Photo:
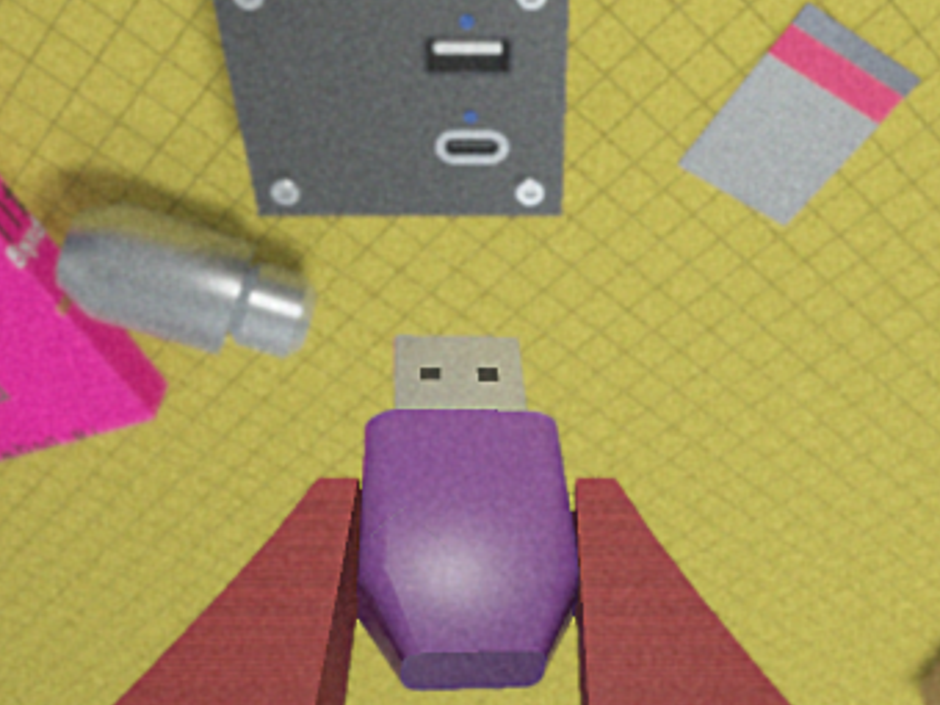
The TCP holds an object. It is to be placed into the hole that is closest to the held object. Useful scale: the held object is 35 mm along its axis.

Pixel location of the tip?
(455, 351)
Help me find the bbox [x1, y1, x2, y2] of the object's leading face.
[393, 333, 518, 369]
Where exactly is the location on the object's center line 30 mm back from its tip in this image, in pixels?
(470, 614)
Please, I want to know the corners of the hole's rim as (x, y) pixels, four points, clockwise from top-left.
(424, 39), (510, 39), (510, 72), (427, 72)
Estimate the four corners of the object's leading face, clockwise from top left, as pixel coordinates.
(394, 333), (518, 335), (514, 369), (393, 368)
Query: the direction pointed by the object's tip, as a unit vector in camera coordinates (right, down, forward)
[-0.09, -0.67, 0.74]
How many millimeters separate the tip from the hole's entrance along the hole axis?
66 mm
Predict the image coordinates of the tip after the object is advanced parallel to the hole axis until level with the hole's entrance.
(478, 57)
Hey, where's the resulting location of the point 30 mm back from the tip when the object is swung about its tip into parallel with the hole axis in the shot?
(435, 614)
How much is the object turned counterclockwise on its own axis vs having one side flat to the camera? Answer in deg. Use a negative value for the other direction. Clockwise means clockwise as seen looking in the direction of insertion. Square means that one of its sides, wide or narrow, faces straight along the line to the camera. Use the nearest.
-5.4
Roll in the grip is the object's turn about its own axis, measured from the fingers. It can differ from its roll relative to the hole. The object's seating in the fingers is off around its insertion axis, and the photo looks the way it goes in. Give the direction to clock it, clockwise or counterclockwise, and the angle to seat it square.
counterclockwise, 5.6°
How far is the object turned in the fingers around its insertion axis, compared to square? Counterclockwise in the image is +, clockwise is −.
-5.6°
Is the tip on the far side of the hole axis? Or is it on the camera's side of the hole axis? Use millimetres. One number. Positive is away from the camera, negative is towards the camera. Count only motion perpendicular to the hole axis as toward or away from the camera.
0
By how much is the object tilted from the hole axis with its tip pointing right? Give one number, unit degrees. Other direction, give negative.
-5.0
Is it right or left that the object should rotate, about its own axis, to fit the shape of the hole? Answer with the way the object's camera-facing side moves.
Left
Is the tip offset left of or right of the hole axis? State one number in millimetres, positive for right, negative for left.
+2
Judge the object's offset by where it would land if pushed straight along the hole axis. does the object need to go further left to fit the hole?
yes
